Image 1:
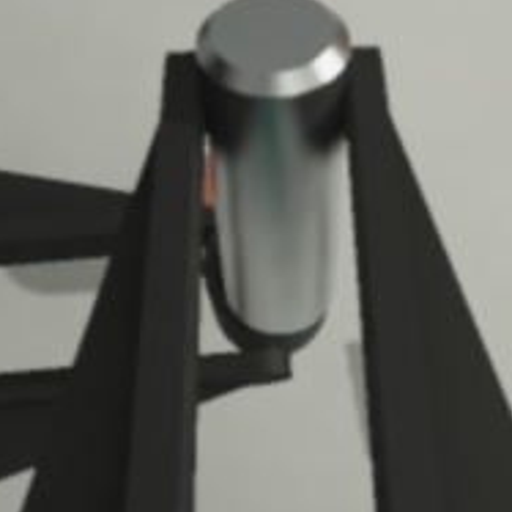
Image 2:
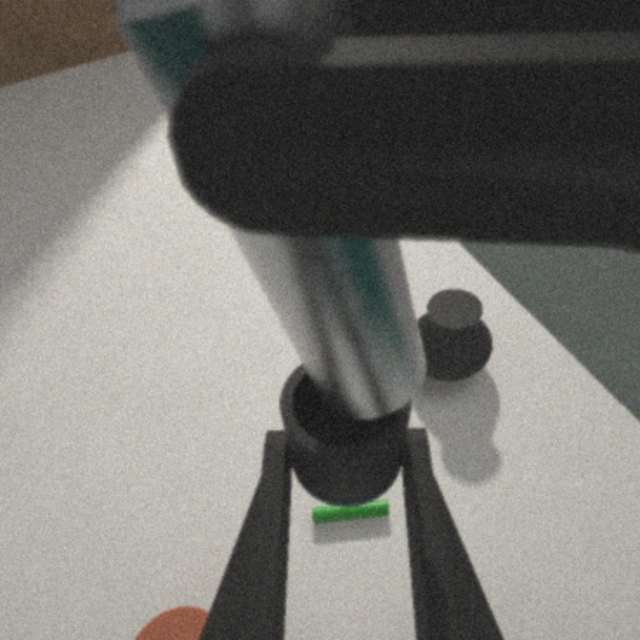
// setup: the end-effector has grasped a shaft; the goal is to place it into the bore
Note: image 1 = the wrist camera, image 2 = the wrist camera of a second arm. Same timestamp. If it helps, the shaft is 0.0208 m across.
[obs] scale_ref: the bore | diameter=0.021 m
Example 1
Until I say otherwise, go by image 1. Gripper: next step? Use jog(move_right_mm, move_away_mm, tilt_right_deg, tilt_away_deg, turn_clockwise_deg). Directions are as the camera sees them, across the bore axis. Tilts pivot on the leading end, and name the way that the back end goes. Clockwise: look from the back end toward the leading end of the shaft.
jog(-2.1, 5.2, 0, -15, 0)
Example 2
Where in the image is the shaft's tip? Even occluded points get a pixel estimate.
(280, 285)
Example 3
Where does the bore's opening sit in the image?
(268, 265)
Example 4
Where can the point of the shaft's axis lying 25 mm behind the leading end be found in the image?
(278, 206)
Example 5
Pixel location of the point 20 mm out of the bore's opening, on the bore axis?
(266, 231)
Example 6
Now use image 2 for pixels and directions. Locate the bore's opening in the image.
(345, 399)
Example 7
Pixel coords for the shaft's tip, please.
(372, 378)
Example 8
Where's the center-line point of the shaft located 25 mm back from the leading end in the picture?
(335, 278)
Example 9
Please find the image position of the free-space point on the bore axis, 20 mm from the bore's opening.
(344, 328)
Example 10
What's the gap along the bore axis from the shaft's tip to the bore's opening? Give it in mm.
4.2 mm
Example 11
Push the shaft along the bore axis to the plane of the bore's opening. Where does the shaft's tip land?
(371, 391)
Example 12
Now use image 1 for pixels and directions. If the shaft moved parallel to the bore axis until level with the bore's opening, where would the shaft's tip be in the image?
(280, 291)
